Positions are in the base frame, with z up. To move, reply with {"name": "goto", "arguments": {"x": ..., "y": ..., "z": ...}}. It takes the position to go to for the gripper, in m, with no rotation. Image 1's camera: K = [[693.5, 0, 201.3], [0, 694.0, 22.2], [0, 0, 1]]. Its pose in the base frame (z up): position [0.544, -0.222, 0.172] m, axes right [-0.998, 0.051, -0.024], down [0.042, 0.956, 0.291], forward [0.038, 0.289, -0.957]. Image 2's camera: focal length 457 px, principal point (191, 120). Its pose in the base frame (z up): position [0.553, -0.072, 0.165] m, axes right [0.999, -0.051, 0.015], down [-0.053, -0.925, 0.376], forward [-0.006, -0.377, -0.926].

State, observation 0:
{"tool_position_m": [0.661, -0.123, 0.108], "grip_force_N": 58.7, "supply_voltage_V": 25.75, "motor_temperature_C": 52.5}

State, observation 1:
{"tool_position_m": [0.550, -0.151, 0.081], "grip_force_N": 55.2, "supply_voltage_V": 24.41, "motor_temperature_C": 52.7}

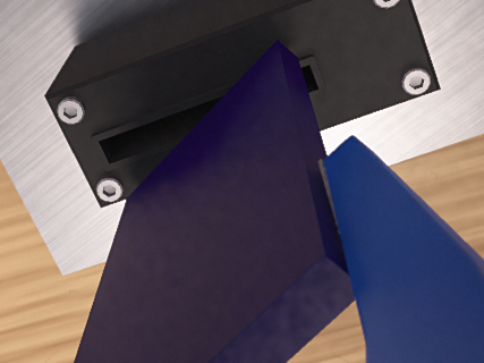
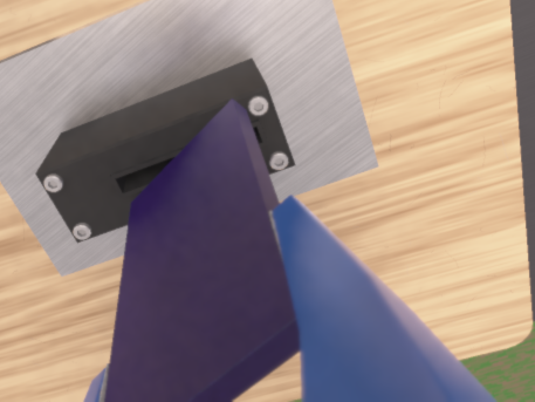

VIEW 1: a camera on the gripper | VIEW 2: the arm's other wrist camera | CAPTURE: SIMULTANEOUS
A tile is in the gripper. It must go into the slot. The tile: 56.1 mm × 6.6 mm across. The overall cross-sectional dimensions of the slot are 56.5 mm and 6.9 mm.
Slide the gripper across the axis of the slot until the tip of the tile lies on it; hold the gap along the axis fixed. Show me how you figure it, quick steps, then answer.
Now at [0.550, -0.151, 0.081]
Move by [0.001, -0.003, 0.000]
x: 0.550 + 0.001 = 0.551
y: -0.151 - 0.003 = -0.154
z: 0.081 + 0.000 = 0.081
Answer: {"name": "goto", "arguments": {"x": 0.551, "y": -0.154, "z": 0.081}}
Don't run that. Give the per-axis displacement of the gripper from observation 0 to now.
[-0.111, -0.028, -0.027]
